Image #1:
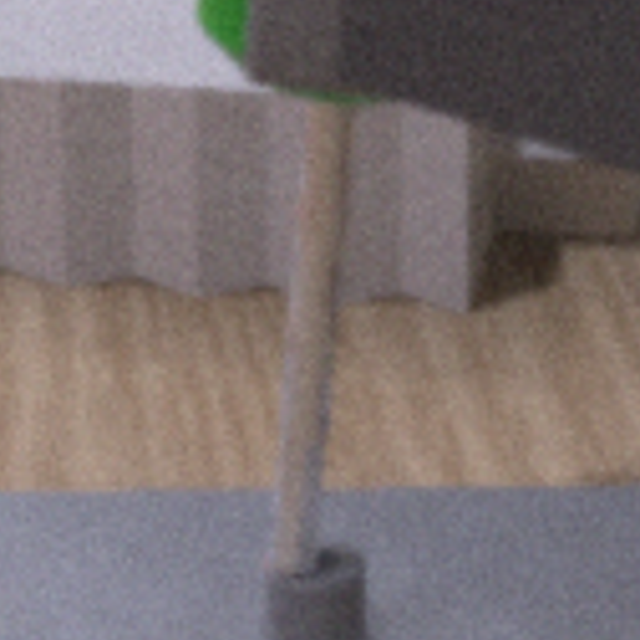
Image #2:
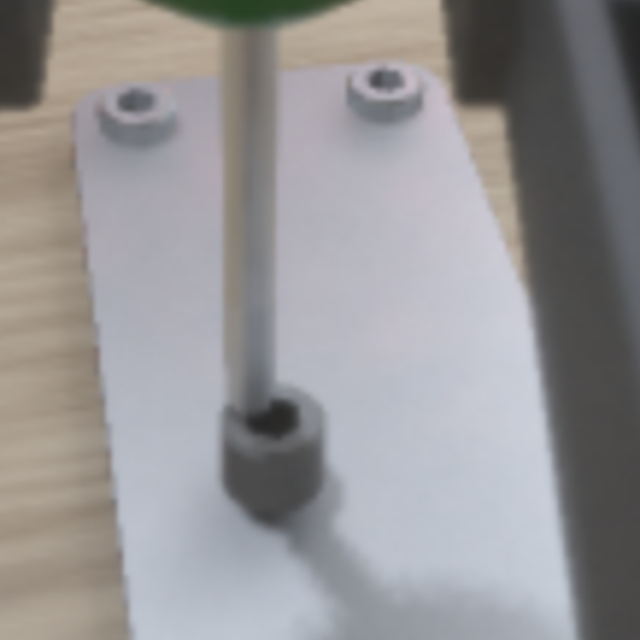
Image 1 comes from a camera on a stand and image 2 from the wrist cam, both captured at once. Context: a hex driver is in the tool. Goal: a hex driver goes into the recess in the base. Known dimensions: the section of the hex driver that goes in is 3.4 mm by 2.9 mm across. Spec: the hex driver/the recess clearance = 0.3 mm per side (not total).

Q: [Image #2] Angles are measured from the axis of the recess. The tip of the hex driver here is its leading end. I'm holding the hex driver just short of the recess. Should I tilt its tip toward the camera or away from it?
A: Toward the camera.

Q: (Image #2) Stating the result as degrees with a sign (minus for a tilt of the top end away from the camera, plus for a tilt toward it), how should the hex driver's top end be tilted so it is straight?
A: -5.0°

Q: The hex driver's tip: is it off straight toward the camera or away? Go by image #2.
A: Away, by 5.0°.

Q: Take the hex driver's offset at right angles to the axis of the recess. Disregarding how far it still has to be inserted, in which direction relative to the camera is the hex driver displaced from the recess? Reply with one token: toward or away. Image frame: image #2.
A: away

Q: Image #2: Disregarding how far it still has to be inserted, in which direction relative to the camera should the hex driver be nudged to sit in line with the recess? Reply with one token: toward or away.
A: toward

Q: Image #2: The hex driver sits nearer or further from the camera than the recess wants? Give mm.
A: Further, 1 mm.

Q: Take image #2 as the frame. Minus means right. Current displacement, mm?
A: 2 mm

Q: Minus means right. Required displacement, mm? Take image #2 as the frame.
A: -2 mm

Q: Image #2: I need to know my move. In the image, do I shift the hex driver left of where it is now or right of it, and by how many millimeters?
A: Right of it, 2 mm
